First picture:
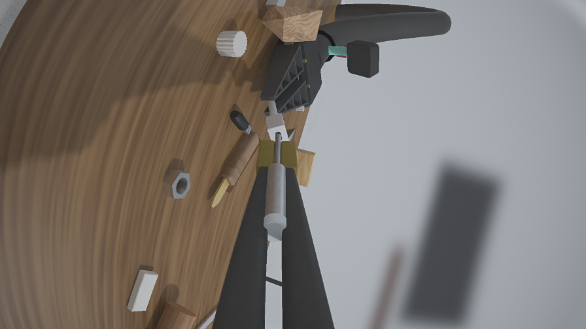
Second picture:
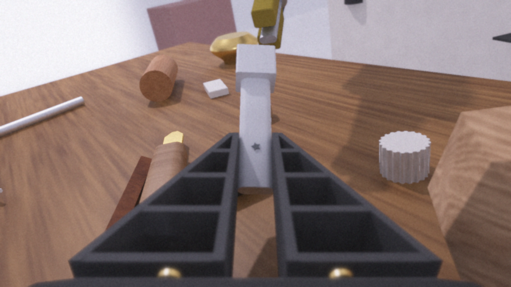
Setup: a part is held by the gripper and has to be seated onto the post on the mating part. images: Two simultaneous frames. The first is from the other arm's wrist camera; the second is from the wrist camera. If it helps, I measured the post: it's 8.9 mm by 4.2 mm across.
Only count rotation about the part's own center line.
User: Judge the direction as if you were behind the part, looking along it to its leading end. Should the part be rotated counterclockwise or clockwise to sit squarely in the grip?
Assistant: counterclockwise
